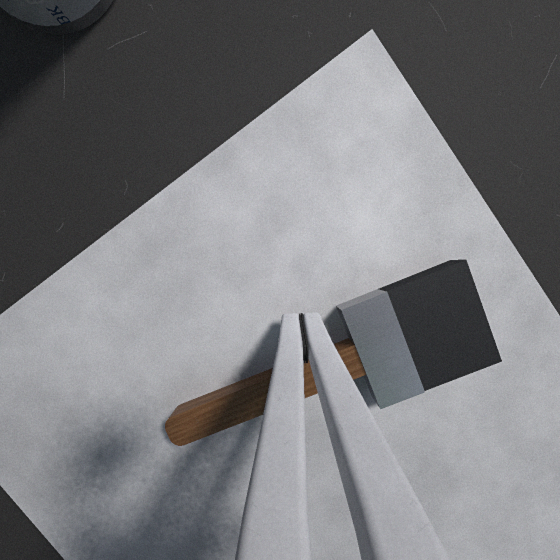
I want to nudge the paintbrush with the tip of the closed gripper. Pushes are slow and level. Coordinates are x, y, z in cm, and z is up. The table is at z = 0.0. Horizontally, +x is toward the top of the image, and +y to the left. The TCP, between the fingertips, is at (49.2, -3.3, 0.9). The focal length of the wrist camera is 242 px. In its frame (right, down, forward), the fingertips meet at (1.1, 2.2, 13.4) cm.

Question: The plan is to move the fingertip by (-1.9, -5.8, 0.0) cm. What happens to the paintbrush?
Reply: It slides, and turns clockwise by about 15° (seen from above).

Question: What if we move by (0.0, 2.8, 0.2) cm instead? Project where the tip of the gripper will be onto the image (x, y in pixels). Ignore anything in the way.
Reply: (249, 321)

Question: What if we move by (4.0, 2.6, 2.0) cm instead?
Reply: (247, 246)

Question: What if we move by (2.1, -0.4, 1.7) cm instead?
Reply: (311, 285)
